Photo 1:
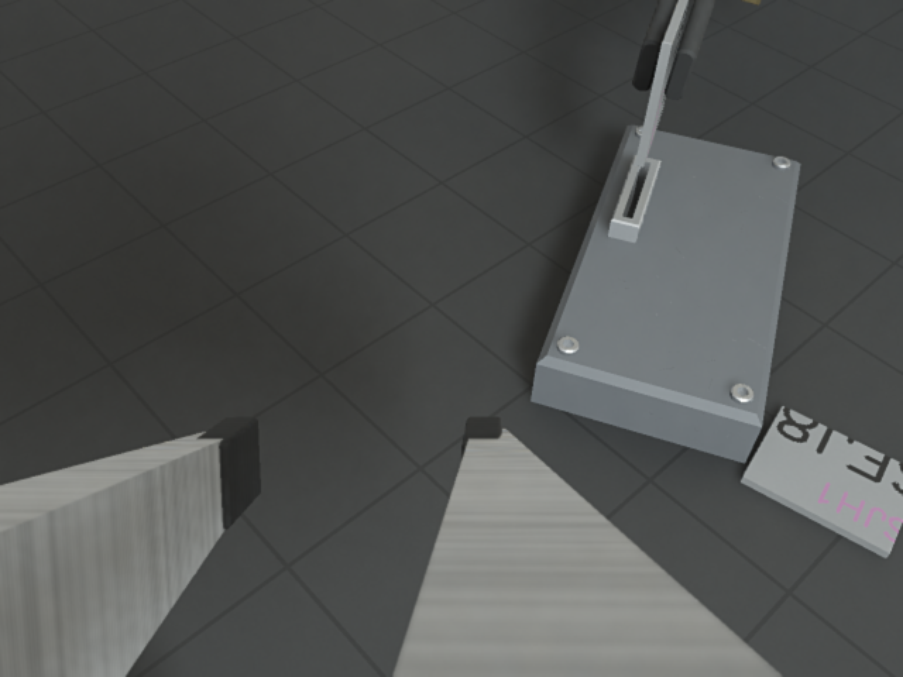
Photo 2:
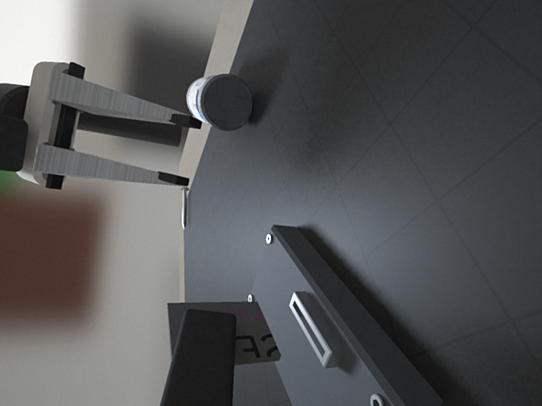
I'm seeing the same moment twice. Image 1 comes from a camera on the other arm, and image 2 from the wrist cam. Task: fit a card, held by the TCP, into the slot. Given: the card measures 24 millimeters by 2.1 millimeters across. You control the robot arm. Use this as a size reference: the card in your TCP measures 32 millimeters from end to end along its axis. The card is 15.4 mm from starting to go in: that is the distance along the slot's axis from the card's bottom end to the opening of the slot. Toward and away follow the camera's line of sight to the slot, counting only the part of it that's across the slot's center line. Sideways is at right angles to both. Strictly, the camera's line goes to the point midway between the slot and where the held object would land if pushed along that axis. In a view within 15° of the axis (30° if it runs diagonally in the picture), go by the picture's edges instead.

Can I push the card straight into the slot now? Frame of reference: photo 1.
Yes. It's lined up and straight, so guide it straight in.
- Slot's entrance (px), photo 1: (637, 188)
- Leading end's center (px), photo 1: (648, 138)
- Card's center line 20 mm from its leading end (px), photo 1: (665, 65)
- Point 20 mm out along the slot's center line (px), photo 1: (652, 122)
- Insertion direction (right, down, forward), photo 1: [-0.03, 0.67, 0.74]
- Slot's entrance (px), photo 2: (307, 326)
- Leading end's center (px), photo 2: (267, 328)
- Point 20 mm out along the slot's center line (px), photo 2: (255, 329)
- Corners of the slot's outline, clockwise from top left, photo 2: (294, 299), (325, 351), (322, 357), (292, 305)
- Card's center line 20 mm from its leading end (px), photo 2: (209, 331)
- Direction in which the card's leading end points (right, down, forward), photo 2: [0.91, 0.11, 0.41]
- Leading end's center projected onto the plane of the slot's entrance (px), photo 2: (307, 325)
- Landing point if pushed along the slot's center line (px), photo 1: (637, 189)
